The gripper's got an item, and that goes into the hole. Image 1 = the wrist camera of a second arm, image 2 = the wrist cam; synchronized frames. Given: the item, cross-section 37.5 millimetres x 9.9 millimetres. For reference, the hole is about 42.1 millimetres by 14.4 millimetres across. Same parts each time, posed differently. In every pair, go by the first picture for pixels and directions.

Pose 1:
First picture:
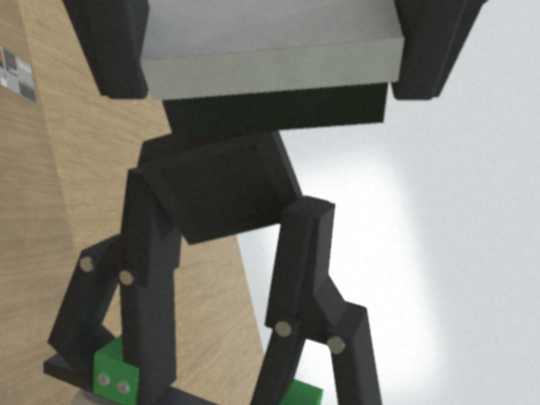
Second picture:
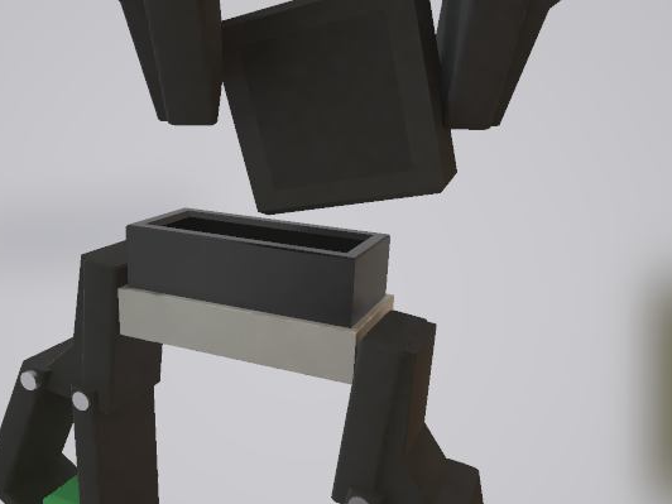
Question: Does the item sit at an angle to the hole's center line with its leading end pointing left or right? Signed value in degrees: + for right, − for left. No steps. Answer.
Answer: -12

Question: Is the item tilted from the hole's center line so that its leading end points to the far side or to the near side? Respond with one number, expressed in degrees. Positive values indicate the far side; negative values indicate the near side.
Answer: 10
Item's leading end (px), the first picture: (200, 132)
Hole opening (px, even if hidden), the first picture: (275, 100)
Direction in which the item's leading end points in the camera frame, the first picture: [-0.33, -0.64, -0.69]

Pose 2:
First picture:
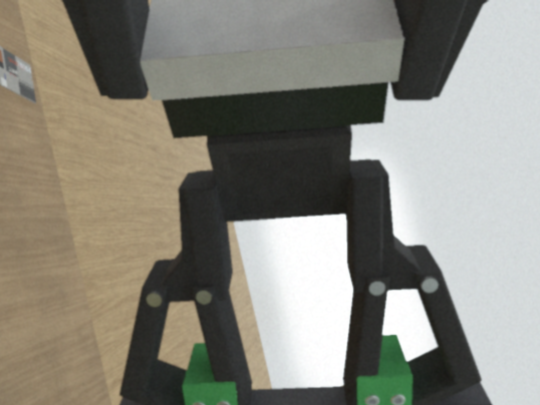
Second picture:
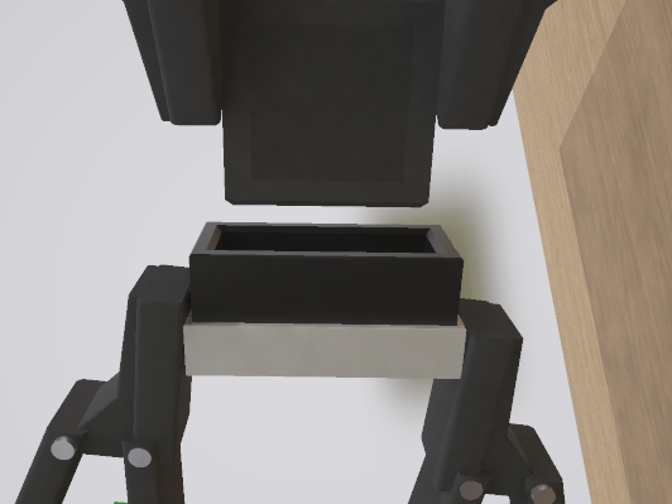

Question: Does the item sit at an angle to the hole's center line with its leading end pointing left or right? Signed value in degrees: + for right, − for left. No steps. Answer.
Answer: 0

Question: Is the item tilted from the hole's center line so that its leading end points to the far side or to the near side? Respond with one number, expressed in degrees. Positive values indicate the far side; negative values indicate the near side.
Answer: 0
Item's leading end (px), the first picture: (277, 122)
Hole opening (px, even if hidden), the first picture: (275, 100)
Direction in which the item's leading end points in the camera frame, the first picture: [-0.09, -0.57, -0.82]

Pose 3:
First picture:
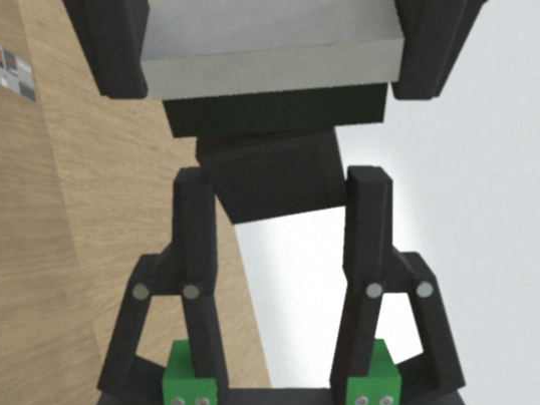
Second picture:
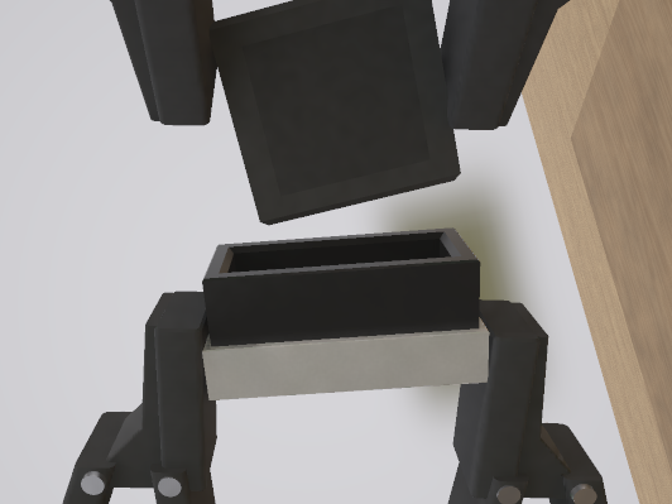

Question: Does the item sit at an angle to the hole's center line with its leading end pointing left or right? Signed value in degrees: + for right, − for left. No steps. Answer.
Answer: -10

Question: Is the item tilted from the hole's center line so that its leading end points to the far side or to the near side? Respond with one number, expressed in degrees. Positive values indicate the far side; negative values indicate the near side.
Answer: -1
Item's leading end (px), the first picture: (260, 127)
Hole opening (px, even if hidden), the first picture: (275, 100)
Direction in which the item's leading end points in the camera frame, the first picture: [-0.26, -0.52, -0.81]

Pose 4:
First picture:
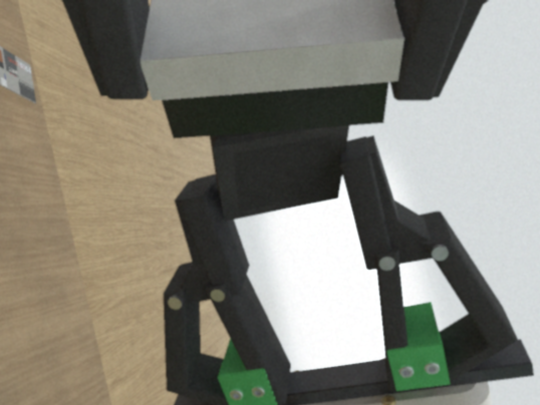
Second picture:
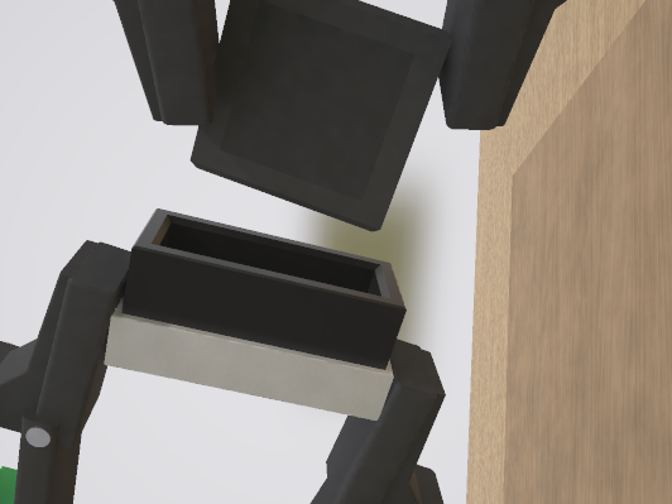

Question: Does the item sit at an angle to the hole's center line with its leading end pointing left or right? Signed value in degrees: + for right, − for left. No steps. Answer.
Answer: 3

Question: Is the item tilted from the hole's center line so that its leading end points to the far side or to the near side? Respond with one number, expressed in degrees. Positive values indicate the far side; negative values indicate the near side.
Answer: -2
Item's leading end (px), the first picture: (278, 118)
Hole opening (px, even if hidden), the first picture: (275, 100)
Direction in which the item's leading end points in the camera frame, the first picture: [-0.03, -0.55, -0.84]

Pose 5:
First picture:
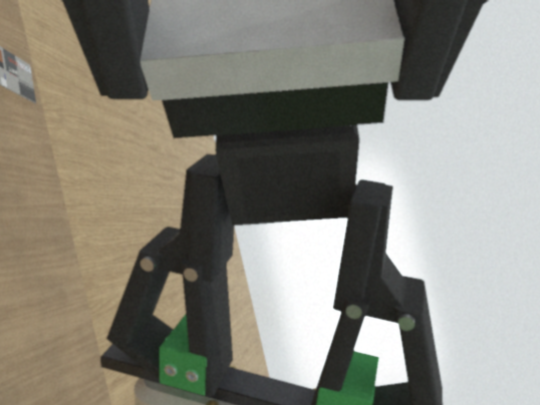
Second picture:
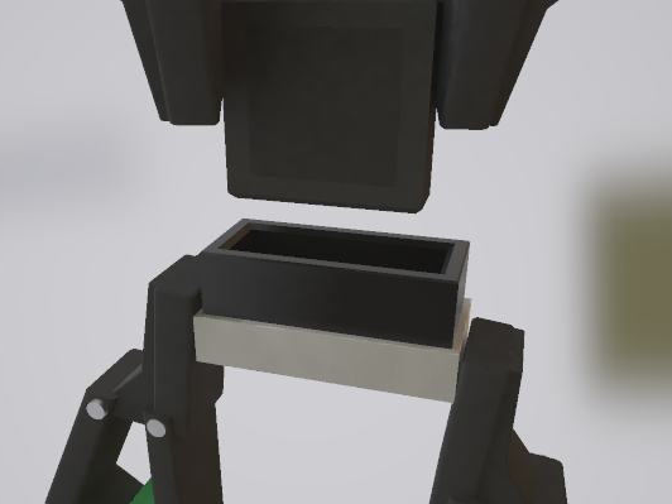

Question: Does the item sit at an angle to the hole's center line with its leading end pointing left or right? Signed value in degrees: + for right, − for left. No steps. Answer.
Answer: 0

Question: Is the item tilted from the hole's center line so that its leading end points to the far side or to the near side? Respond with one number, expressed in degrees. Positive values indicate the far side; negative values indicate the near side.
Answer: 0
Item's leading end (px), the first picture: (285, 127)
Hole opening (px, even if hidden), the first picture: (275, 100)
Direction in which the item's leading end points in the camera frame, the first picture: [-0.10, -0.57, -0.82]

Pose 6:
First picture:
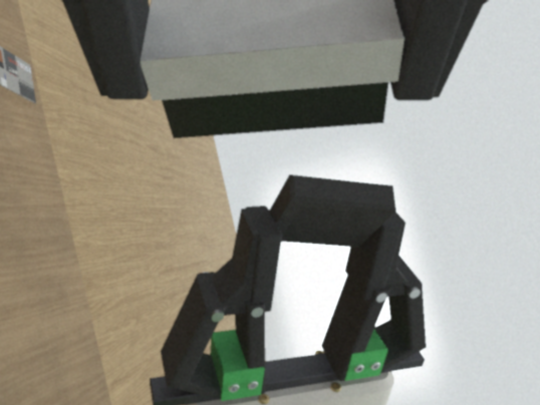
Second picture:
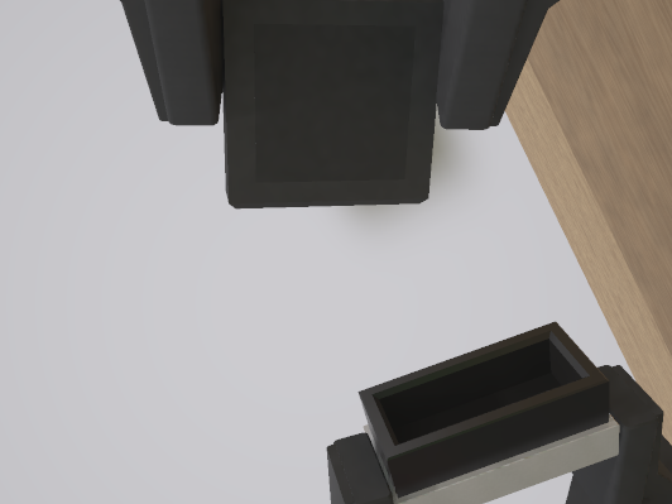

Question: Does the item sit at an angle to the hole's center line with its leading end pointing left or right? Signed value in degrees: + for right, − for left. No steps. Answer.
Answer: 19

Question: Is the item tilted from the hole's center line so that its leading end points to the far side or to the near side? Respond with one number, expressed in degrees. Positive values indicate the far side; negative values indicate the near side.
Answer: -11
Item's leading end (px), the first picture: (344, 191)
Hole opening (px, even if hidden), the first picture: (275, 100)
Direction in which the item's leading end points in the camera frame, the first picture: [0.23, -0.38, -0.89]
